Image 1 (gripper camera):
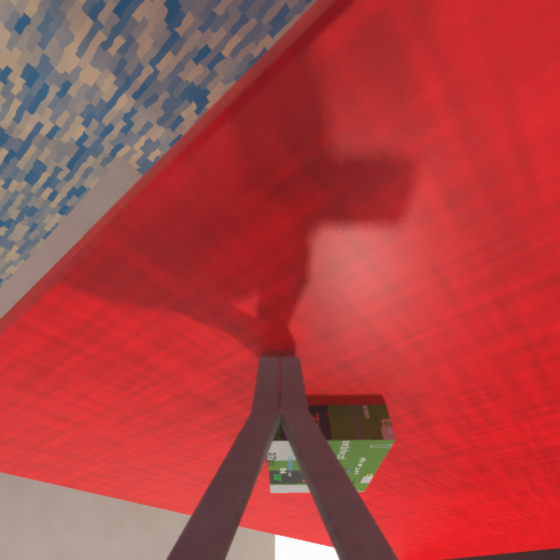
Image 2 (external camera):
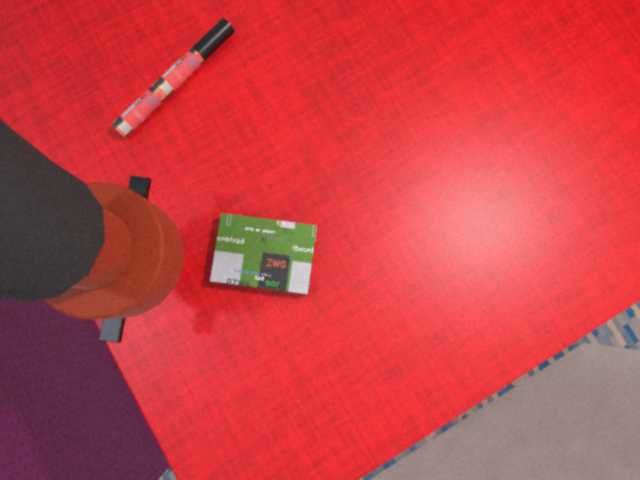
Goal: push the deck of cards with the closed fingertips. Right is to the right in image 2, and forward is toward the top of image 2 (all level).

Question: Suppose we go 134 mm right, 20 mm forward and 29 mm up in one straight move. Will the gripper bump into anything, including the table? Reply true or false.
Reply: true
